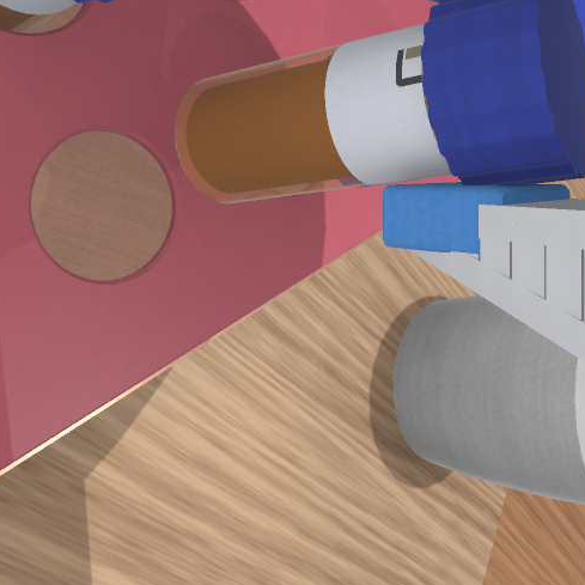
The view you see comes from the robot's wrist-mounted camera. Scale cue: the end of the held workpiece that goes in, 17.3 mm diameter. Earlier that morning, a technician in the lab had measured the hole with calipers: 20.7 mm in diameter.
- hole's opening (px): (111, 204)
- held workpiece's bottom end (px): (217, 141)
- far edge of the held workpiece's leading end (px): (253, 135)
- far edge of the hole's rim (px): (176, 189)
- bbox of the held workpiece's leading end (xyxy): [174, 85, 254, 197]
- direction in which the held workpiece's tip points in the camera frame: [-0.87, 0.13, 0.48]
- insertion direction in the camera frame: [-0.75, 0.12, 0.65]
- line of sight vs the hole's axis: 28 deg
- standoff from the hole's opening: 12.1 mm
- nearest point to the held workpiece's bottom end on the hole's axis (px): (158, 196)
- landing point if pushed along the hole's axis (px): (168, 153)

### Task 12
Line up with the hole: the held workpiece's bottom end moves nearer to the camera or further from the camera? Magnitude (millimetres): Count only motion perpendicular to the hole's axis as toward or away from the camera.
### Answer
nearer, 10.5 mm

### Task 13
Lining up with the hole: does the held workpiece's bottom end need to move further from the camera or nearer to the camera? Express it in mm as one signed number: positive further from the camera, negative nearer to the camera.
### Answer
-10.5

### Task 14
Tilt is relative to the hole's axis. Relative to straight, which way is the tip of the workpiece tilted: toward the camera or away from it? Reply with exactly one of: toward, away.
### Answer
toward

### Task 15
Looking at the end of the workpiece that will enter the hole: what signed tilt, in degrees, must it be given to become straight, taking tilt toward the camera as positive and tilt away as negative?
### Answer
-12°
